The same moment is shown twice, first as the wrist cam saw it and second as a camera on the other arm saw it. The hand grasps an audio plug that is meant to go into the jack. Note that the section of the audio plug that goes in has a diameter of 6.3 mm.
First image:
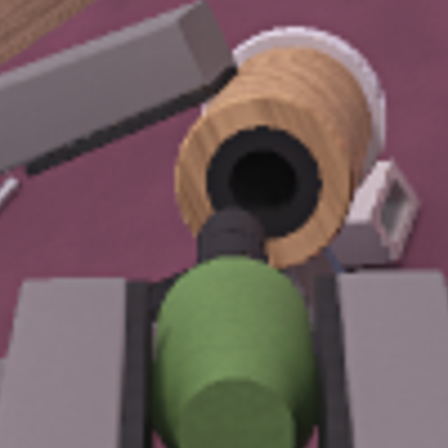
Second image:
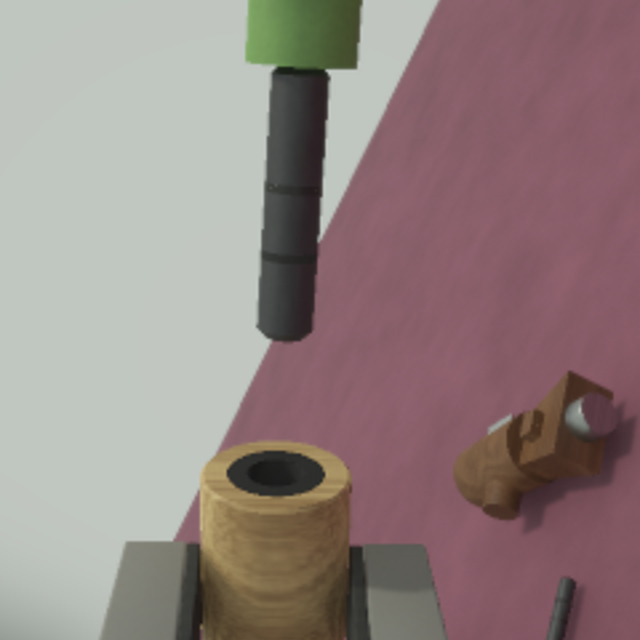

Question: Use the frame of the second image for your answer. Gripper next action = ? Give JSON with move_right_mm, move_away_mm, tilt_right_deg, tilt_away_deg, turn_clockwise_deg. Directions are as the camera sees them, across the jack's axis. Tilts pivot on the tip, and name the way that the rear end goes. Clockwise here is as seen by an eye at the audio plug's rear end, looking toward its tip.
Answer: {"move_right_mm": -0.8, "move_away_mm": 1.4, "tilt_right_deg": -3, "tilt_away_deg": -7, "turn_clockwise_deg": 0}
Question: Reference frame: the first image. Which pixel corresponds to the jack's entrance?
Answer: [263, 183]
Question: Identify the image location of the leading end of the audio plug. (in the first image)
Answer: [231, 239]
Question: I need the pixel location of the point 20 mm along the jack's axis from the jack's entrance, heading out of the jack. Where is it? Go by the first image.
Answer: [239, 231]
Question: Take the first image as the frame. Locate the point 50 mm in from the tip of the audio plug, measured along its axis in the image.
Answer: [235, 414]
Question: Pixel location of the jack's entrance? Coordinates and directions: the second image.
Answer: [275, 473]
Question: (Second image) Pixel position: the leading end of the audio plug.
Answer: [284, 337]
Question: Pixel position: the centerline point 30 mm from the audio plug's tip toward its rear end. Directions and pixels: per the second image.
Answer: [301, 65]
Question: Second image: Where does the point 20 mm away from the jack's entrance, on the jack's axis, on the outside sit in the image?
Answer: [277, 315]
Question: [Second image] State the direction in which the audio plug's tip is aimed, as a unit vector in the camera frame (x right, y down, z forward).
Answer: [-0.06, 0.96, 0.26]
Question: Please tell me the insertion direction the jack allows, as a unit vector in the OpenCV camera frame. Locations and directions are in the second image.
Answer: [-0.01, 0.93, 0.37]
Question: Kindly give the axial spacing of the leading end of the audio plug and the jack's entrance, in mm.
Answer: 18.0 mm
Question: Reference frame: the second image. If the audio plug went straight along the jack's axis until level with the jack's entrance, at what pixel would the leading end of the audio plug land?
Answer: [282, 478]
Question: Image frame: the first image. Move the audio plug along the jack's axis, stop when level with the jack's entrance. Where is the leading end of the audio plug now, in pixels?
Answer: [253, 195]
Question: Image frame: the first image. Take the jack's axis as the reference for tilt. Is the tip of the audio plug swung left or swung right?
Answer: It's swung left.
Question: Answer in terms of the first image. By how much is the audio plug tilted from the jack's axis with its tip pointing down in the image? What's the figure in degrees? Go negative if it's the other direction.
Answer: 0
